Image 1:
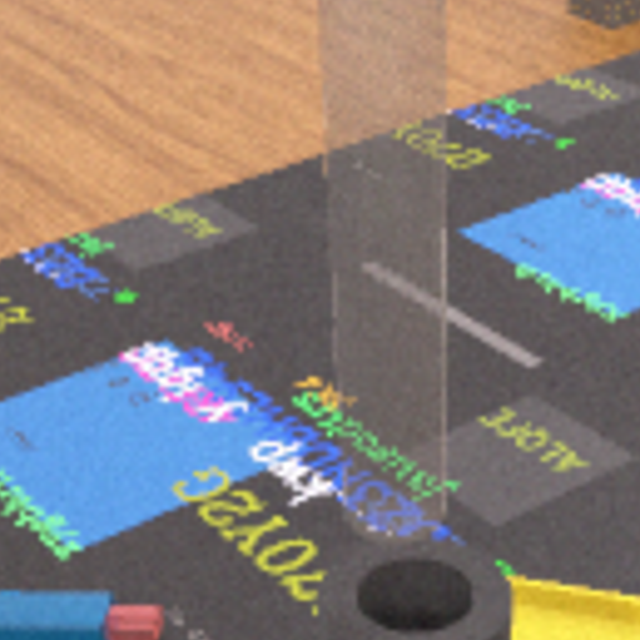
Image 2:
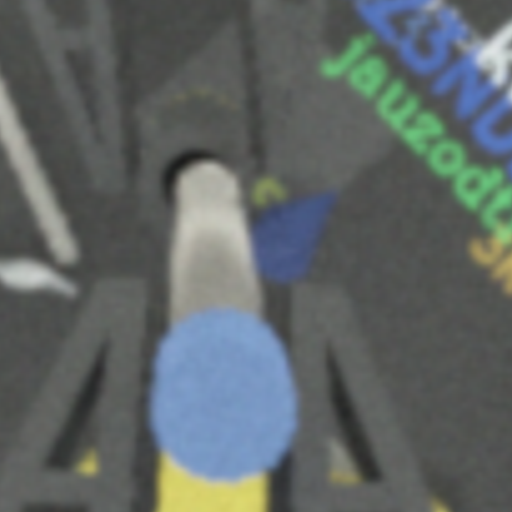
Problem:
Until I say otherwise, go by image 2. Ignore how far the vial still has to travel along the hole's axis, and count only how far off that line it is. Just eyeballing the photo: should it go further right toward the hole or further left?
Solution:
It should go further left.

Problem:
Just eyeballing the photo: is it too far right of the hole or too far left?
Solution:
It's too far right.

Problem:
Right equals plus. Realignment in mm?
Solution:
-1.6 mm
